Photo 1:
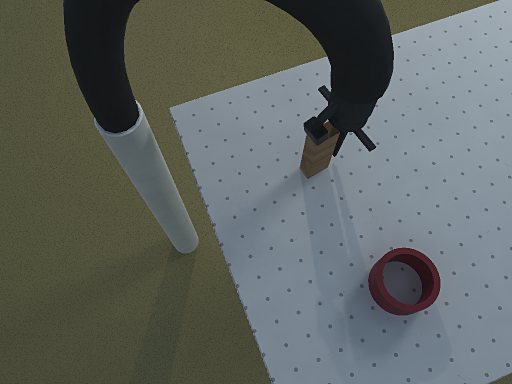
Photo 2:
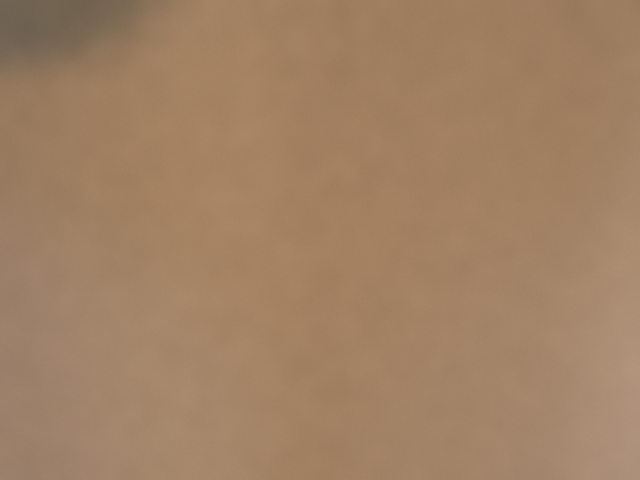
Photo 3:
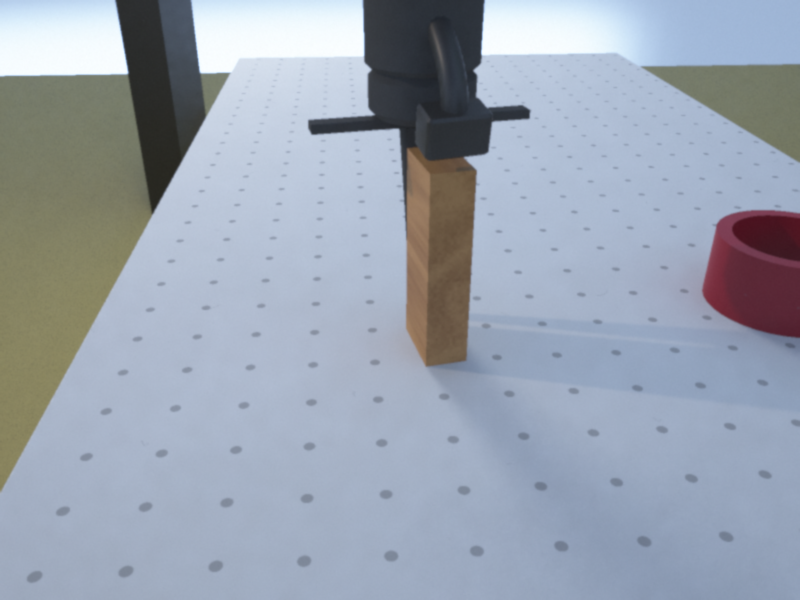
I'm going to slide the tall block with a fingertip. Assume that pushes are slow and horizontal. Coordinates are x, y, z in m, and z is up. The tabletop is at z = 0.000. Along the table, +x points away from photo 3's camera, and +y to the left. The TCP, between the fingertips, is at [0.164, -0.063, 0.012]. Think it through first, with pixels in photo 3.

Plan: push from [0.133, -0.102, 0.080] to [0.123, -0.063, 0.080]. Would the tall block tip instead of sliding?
Center of mass: [437, 257]
Path: [487, 220] to [422, 227]
The push is 0.080 m up, and the edge of the base is 0.013 m past the center of mass.
Tipping takes table friction over about 0.2, and most tables have more.
Answer: Yes.
